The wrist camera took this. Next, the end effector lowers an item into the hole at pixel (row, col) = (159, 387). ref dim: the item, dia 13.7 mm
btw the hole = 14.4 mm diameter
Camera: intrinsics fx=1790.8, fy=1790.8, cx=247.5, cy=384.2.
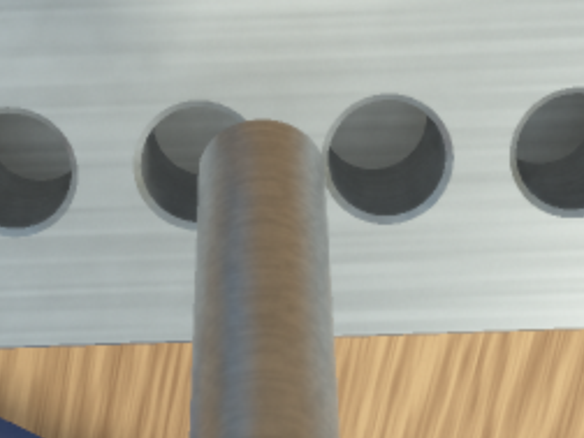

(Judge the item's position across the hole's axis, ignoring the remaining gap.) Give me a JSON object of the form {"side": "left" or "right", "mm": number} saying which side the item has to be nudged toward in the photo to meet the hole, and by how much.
{"side": "right", "mm": 15.3}

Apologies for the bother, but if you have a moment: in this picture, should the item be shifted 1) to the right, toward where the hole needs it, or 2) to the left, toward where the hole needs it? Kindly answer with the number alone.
1

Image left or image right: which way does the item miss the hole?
Image left

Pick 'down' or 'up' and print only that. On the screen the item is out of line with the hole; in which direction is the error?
up

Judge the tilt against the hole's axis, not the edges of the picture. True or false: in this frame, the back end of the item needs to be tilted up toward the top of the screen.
True
